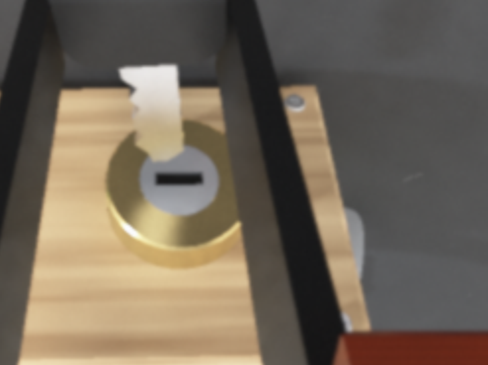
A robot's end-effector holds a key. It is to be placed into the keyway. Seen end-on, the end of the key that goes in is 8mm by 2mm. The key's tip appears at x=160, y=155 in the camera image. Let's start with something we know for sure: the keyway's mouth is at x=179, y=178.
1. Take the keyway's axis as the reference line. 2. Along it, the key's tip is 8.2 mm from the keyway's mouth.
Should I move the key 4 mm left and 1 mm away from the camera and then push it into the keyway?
Not yet. That move goes the wrong way. Tilt the key's back end 5° right, pivoting on its tip. Shift the key 4 mm right and 1 mm away from the camera. Then push it straight in.
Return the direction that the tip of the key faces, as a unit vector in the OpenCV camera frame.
[0.09, 0.65, 0.76]
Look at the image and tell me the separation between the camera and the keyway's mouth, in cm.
12.6 cm
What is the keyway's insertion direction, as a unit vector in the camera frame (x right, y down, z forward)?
[0.00, 0.65, 0.76]
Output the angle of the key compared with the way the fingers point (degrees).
74°
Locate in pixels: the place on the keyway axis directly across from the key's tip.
x=181, y=154
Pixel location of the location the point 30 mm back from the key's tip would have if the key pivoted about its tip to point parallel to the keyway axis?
x=165, y=41
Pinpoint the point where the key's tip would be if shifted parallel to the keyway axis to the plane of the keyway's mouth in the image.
x=159, y=179
